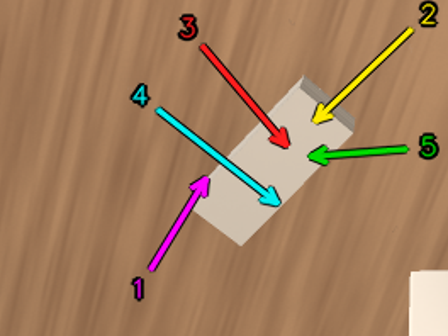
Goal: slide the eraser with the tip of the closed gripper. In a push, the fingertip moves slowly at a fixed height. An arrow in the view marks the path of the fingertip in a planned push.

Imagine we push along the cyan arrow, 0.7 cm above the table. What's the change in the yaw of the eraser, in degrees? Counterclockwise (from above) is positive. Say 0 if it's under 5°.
45
